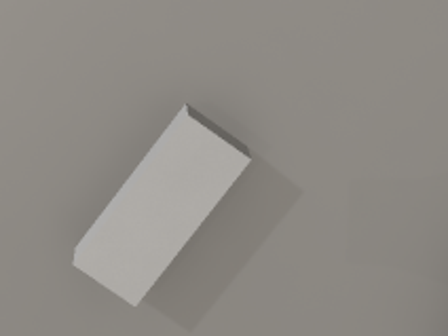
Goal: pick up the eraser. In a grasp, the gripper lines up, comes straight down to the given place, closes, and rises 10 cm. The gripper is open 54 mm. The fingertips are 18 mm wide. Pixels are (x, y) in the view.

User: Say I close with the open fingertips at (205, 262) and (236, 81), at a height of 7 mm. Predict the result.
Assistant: It slips out as the fingers close.
